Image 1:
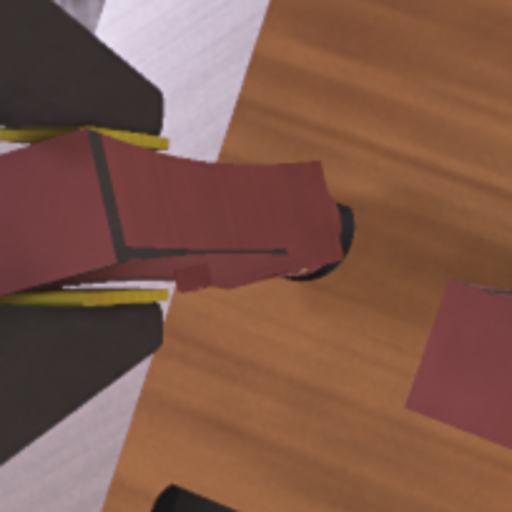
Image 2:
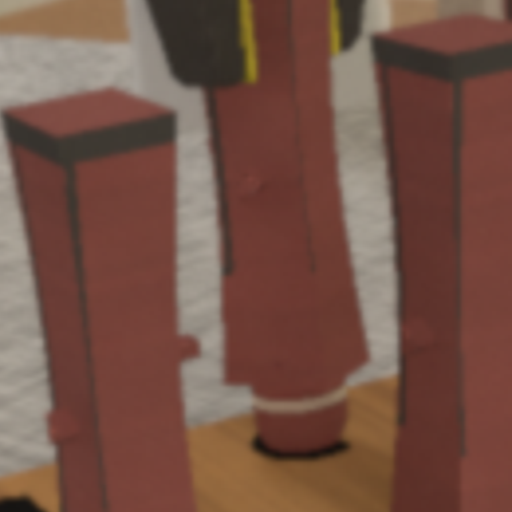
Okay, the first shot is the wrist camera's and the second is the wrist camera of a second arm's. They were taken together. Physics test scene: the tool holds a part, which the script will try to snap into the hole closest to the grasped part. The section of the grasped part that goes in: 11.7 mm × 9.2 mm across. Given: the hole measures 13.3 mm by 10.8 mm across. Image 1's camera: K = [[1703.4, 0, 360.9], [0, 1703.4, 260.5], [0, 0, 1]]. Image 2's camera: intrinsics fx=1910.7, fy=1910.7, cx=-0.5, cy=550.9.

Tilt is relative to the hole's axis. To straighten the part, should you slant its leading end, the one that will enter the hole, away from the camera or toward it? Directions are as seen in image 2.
away
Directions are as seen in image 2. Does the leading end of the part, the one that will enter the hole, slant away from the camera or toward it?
toward
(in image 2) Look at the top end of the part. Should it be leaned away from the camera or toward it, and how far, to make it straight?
Toward the camera, 3 degrees
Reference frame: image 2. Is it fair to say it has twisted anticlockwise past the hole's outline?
Yes
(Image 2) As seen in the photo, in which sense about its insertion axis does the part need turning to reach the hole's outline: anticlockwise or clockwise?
clockwise
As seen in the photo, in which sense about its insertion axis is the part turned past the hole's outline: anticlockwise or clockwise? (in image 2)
anticlockwise
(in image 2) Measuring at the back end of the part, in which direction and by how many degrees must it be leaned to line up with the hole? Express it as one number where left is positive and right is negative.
-2°
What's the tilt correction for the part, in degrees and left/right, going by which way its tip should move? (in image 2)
2° left
